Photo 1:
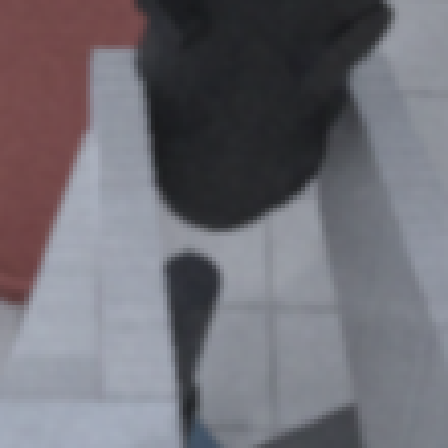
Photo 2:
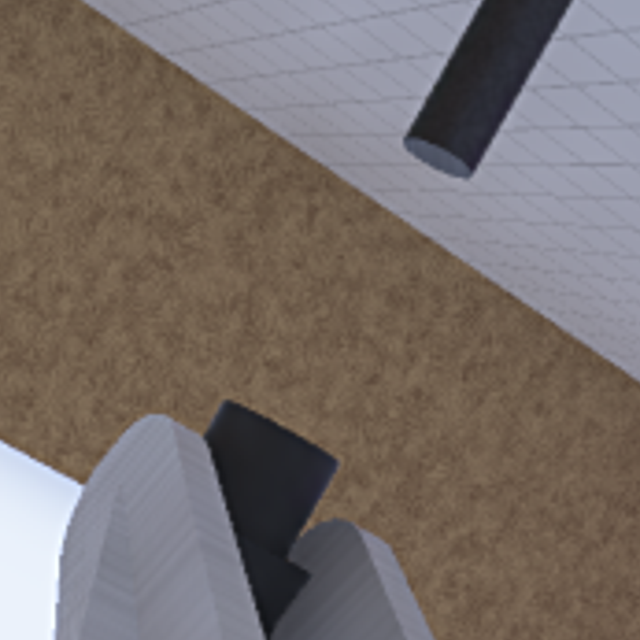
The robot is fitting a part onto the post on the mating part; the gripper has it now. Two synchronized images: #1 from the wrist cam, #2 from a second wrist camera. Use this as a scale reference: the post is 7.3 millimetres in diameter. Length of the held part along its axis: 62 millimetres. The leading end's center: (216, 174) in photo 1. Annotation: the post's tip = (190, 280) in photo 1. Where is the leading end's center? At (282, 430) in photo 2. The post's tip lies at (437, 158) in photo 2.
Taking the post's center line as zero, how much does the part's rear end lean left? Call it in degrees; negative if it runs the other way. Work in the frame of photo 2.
0
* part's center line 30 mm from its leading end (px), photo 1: (254, 18)
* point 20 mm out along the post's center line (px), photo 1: (207, 210)
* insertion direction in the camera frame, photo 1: [0.00, 0.45, 0.90]
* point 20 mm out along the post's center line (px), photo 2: (329, 347)
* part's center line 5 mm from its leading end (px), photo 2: (256, 476)
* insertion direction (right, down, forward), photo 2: [0.49, -0.87, -0.09]
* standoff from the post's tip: 29 mm
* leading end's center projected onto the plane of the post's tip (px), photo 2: (437, 158)
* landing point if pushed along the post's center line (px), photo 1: (190, 280)
